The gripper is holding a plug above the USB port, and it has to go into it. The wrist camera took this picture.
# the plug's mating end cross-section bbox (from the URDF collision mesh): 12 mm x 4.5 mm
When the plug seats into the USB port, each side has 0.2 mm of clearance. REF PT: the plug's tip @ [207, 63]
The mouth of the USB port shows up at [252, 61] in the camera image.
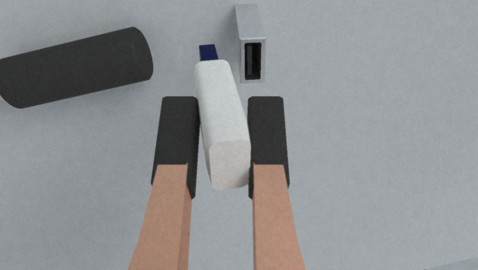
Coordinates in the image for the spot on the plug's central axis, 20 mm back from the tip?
[216, 102]
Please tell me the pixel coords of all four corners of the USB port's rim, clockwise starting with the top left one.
[244, 42], [261, 42], [260, 79], [244, 80]
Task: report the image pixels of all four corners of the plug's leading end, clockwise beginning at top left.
[198, 44], [214, 43], [216, 79], [201, 81]
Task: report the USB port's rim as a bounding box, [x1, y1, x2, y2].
[244, 42, 261, 80]
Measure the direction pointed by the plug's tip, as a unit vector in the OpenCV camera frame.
[-0.17, -0.65, 0.74]
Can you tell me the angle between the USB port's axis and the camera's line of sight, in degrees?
30
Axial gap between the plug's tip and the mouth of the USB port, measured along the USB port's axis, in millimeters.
0.4 mm
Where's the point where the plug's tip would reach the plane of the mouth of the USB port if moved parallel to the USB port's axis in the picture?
[207, 62]
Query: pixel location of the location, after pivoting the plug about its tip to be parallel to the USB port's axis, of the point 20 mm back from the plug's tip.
[207, 103]
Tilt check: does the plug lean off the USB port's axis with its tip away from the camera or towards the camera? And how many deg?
1 degree towards
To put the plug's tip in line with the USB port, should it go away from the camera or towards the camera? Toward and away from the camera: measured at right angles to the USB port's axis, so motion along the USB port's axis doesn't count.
away
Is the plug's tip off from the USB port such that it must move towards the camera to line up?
no
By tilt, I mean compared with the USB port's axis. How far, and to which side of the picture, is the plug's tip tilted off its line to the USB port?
6° to the left
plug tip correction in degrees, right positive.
6
